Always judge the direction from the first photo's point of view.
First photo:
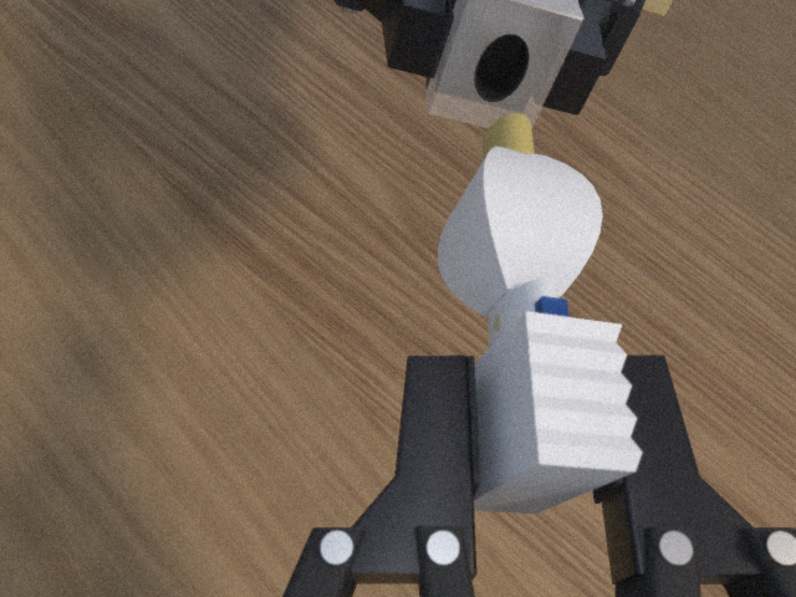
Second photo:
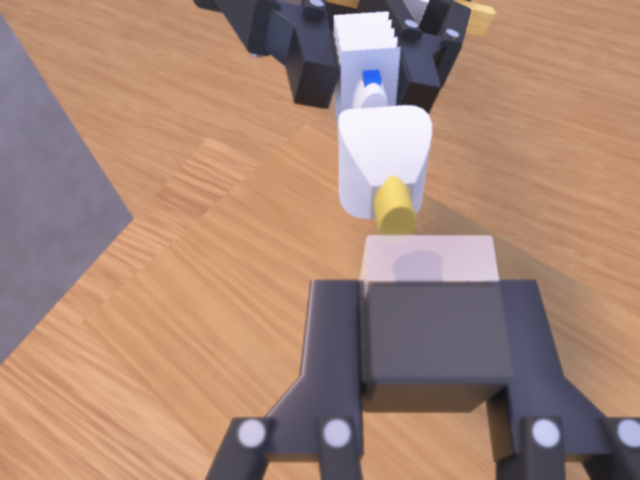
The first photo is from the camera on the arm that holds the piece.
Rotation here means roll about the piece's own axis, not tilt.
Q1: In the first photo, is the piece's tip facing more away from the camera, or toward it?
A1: away

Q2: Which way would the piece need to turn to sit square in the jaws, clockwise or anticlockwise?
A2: anticlockwise

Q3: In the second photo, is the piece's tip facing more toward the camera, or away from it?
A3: toward
